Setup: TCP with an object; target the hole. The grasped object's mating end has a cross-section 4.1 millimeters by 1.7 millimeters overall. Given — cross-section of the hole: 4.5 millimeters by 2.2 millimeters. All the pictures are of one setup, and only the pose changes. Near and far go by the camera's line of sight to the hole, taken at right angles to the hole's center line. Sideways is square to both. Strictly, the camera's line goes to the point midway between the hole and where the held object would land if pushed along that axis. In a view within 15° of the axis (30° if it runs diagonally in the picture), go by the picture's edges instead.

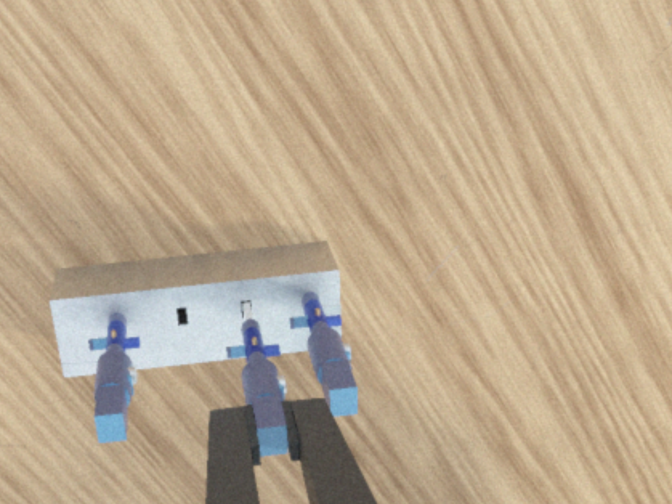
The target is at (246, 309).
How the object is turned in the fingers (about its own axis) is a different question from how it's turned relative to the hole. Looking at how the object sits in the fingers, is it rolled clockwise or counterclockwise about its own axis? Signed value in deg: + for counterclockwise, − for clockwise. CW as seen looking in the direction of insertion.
0.0

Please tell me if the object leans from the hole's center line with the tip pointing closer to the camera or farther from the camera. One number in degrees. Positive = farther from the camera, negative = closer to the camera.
0.0

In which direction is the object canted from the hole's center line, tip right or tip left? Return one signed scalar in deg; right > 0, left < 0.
0.0

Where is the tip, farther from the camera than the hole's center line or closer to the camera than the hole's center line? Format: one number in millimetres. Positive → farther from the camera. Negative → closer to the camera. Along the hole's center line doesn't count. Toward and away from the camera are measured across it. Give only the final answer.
0.0
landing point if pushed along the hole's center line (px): (246, 309)

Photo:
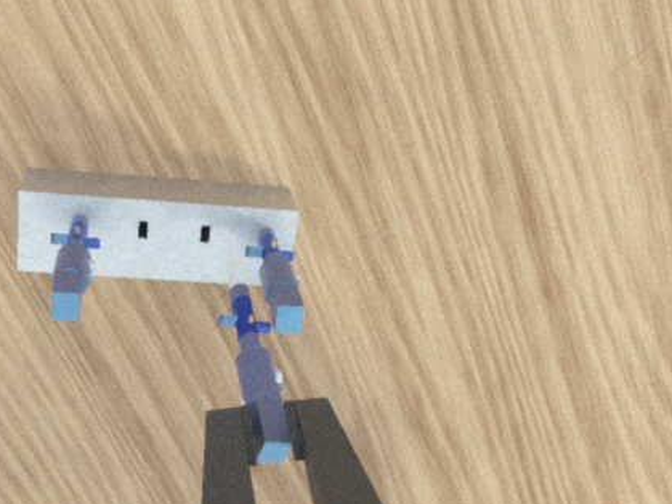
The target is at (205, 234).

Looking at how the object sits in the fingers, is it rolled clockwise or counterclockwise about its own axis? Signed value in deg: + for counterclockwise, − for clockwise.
-19.0

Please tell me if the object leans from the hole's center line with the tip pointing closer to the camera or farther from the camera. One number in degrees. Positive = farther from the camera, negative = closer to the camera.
-18.7

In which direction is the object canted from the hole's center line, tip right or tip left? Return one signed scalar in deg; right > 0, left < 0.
-2.0

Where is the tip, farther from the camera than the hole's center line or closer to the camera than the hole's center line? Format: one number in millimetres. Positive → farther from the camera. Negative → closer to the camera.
-0.7
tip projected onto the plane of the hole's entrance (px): (225, 228)

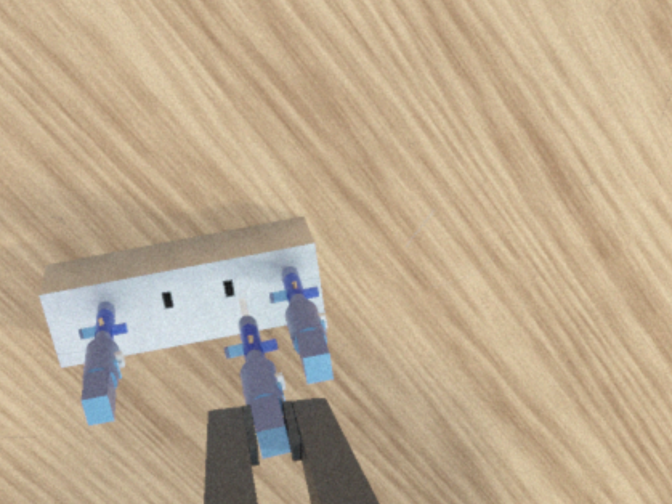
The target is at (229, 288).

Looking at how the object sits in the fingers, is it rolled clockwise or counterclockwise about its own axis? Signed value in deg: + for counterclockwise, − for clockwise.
7.5

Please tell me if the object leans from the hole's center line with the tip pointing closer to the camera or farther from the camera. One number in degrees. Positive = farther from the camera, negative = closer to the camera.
-1.6

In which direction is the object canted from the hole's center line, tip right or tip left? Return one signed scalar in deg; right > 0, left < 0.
-0.8

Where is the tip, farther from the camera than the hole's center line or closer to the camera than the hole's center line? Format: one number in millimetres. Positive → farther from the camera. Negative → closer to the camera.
-0.1
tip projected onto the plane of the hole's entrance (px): (239, 286)

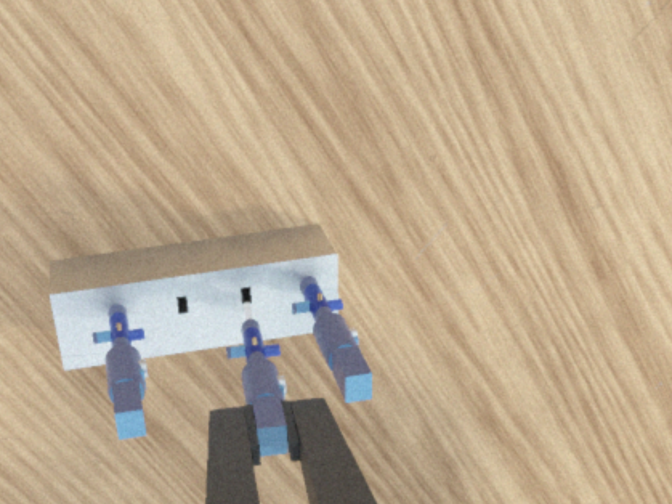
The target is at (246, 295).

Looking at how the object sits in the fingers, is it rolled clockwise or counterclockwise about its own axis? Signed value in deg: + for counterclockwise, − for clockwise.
0.0

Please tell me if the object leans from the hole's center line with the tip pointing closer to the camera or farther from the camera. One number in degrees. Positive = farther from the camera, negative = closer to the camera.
3.8

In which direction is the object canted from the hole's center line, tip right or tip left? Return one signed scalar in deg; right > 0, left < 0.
3.9

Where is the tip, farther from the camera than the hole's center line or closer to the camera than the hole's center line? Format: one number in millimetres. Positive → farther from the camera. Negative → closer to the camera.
2.1
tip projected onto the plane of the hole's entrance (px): (244, 304)

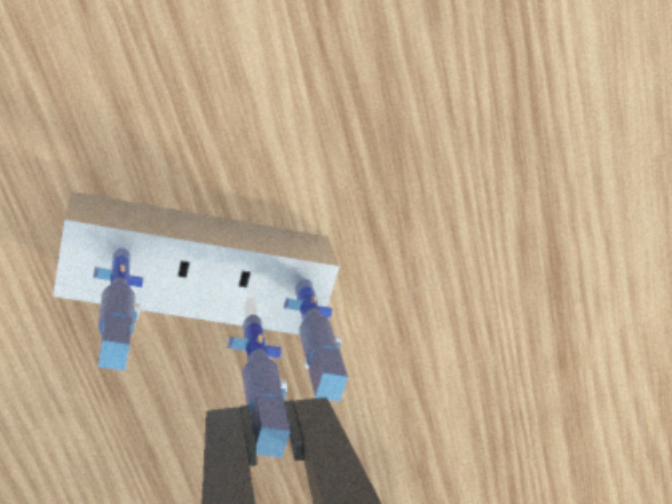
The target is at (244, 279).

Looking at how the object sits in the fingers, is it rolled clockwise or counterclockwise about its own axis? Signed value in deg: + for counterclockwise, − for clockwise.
-16.9

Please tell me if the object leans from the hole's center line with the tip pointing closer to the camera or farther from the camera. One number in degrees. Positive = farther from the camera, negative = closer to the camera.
0.4

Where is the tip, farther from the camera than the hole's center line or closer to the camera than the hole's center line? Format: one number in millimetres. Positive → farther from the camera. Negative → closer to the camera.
0.0
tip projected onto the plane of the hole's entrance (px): (244, 279)

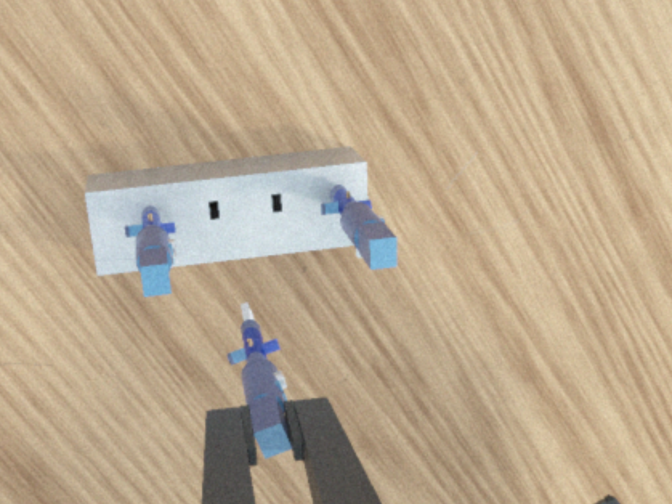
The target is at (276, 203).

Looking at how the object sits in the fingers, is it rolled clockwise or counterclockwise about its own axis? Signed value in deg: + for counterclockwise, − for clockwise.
16.8

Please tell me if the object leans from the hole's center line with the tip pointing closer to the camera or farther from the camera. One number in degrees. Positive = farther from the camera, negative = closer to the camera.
-4.2

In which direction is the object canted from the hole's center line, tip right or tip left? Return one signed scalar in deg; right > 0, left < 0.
3.2

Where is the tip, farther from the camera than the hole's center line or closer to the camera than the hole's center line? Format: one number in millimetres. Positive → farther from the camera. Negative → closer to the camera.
18.0
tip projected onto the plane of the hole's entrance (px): (240, 289)

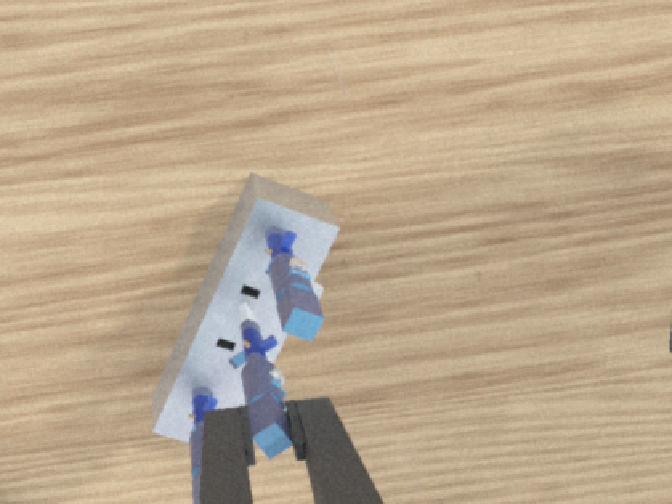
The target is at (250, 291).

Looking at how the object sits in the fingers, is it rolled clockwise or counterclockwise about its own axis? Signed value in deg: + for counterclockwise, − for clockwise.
30.2

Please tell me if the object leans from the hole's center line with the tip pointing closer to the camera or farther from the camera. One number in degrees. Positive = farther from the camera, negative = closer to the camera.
0.0

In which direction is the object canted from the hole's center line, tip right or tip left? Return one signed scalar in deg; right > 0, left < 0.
0.0

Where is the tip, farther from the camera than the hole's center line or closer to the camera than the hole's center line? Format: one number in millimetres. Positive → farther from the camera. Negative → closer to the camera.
3.5
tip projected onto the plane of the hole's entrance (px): (245, 305)
